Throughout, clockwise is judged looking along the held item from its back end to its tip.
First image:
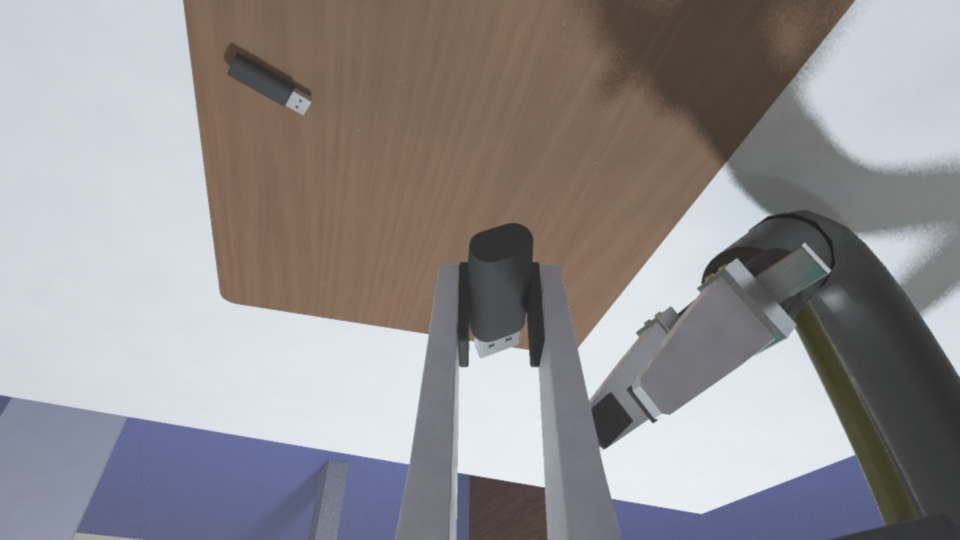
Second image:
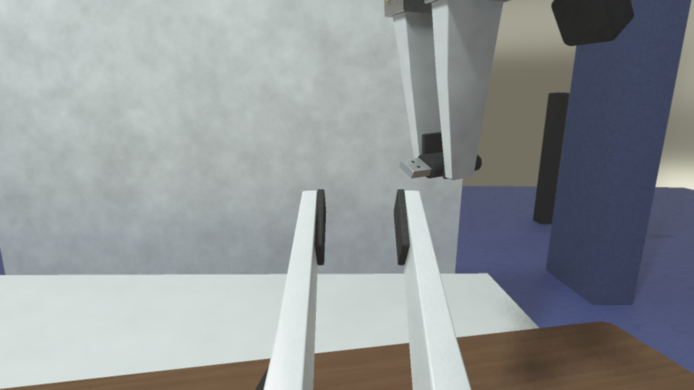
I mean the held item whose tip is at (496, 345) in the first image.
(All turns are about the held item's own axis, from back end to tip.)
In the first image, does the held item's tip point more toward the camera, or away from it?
Away

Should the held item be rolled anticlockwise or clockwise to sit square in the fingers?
Clockwise
